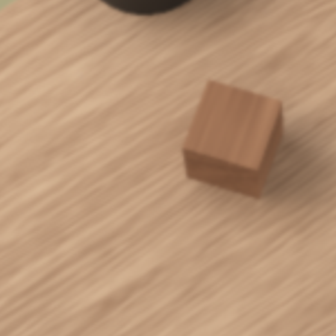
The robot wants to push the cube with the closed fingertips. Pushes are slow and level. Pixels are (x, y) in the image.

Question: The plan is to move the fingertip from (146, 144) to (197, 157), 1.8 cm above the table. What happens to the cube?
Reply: It slides, and turns counterclockwise by about 20° (seen from above).
